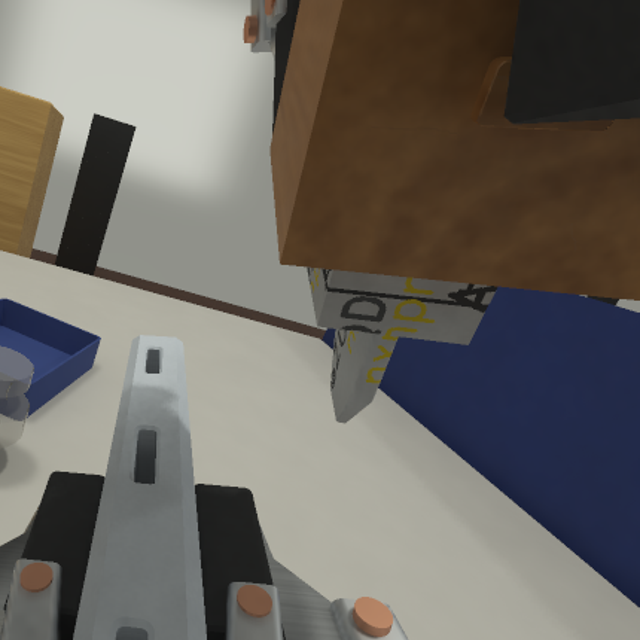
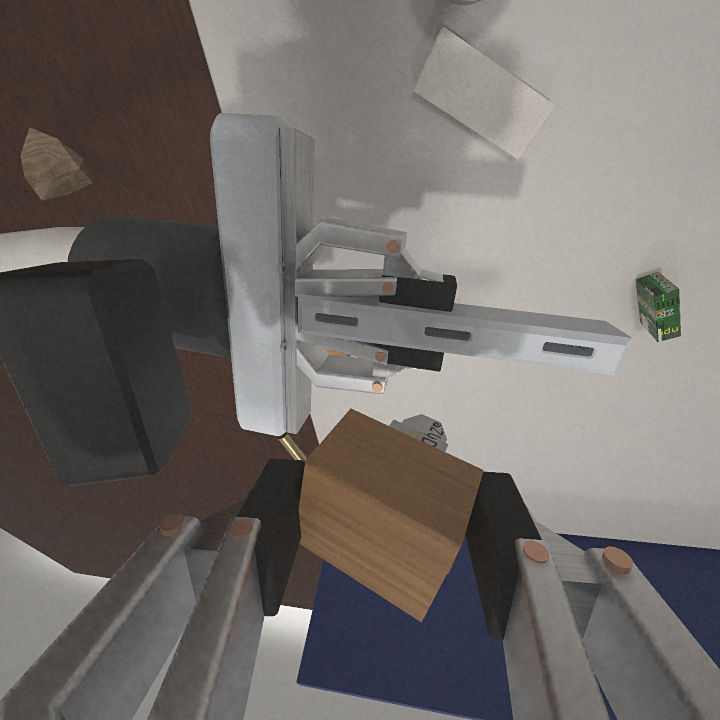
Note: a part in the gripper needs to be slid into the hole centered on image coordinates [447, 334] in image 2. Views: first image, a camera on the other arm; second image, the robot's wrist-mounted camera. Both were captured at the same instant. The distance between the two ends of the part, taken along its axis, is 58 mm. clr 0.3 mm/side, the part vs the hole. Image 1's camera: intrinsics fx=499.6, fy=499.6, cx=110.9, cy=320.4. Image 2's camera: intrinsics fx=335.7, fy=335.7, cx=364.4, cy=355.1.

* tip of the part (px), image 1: (337,404)

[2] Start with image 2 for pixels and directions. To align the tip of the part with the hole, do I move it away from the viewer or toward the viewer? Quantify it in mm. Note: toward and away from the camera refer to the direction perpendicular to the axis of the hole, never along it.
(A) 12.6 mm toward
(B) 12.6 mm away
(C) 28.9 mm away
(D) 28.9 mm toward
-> D

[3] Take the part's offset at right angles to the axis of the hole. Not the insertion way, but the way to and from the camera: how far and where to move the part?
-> 28.9 mm closer to the camera
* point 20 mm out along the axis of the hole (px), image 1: (151,346)

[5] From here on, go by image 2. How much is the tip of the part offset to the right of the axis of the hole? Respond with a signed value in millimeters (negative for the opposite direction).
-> -9.1
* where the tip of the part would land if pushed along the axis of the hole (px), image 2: (430,401)

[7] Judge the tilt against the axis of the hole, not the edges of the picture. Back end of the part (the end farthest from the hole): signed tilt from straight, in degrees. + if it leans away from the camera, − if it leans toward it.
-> -4°

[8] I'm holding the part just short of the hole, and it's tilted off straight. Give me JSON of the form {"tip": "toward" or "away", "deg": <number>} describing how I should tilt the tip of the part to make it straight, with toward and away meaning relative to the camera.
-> {"tip": "toward", "deg": 4}
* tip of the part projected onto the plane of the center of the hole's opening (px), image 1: (325,472)
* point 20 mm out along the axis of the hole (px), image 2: (451,355)

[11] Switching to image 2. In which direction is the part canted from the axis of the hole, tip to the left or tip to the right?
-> right

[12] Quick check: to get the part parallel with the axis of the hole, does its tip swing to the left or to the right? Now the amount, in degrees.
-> left, 16°
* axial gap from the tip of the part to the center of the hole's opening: 12.8 mm

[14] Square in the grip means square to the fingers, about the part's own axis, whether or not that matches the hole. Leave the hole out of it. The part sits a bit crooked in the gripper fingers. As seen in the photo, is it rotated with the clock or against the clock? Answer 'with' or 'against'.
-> with

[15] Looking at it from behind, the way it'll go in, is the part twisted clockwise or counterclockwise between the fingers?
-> clockwise

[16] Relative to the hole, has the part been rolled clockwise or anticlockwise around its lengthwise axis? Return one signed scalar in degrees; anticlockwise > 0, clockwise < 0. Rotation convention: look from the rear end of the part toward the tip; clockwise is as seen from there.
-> -7

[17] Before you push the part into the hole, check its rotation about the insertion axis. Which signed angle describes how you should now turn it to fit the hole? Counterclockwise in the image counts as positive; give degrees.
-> +7°
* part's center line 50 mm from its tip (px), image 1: (460,54)
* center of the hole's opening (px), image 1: (146,451)
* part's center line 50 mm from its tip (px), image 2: (377,518)
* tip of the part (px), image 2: (430,419)
